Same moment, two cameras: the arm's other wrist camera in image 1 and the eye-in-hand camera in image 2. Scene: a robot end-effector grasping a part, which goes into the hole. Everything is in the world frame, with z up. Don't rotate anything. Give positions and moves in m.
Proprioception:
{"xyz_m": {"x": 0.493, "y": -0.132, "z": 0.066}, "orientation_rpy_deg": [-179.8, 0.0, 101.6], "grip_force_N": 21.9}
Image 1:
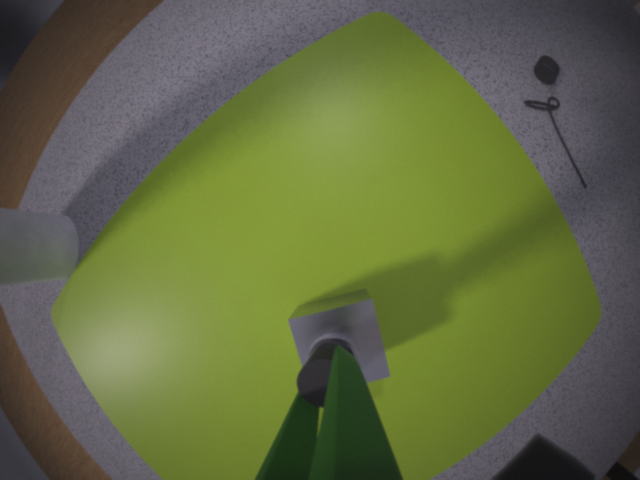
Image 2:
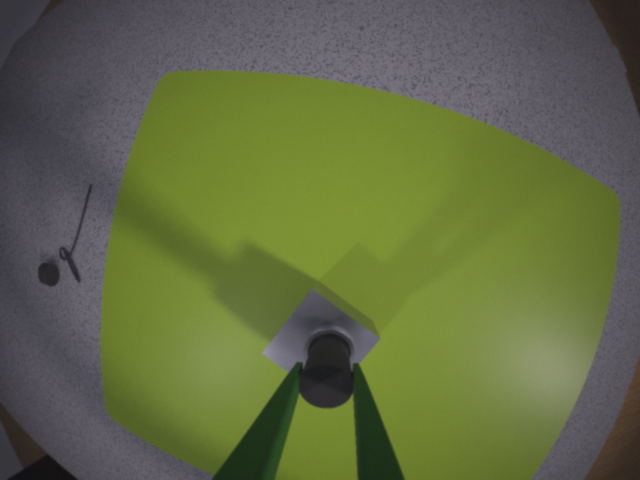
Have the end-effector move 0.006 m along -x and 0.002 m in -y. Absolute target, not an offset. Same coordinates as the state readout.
{"x": 0.487, "y": -0.134, "z": 0.066}
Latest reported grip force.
21.9 N
